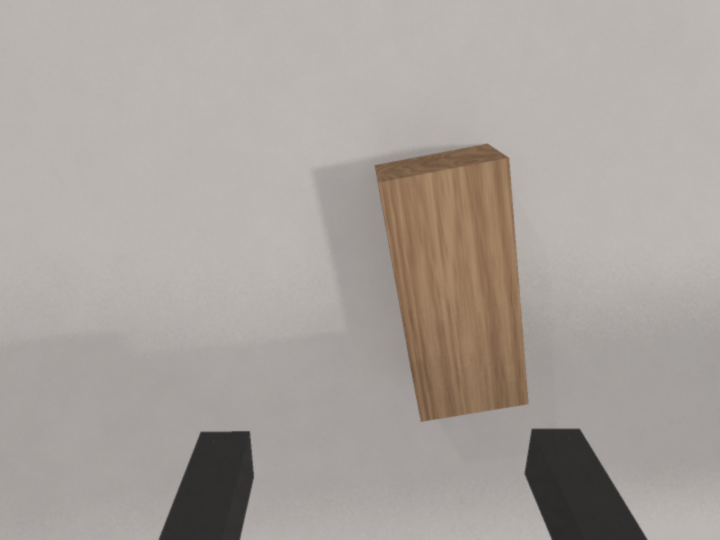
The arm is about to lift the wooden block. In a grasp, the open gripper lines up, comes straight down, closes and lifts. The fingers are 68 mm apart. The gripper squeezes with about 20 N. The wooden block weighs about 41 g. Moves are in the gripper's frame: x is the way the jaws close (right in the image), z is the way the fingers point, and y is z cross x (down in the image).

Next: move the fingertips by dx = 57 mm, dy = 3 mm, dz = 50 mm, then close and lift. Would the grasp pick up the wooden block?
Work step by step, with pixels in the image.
Open fingertips: [448, 356] and [647, 355]
Their height above the table: 12 mm
Way in: a finger hits the wooden block at [452, 395].
Answer: No.
